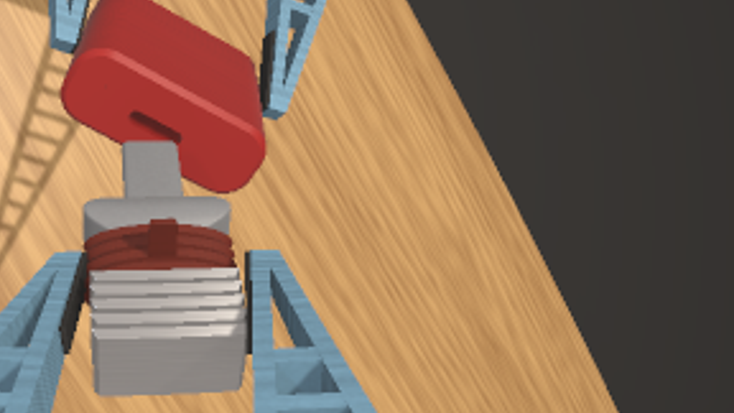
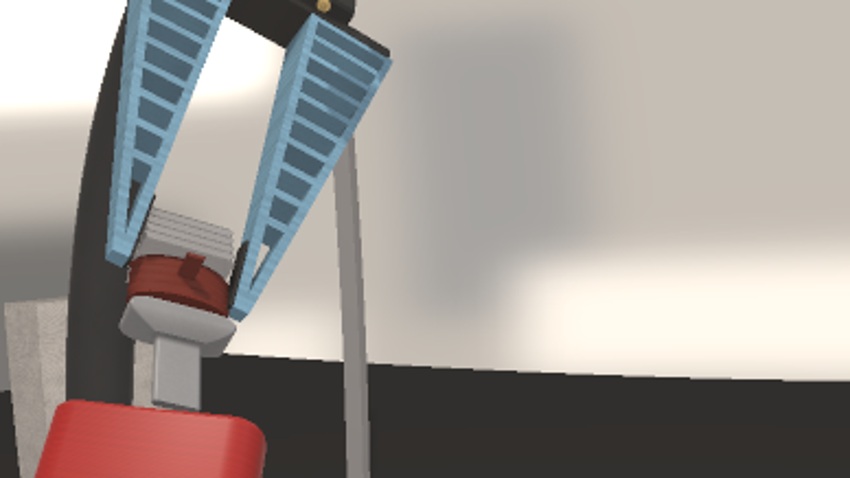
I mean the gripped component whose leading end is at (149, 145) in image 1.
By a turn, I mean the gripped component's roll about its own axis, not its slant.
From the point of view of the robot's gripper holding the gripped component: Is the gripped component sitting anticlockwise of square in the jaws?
no

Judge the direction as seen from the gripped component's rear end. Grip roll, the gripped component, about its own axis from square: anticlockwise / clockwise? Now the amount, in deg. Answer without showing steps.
clockwise, 7°

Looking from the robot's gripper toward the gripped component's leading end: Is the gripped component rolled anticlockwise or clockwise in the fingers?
clockwise
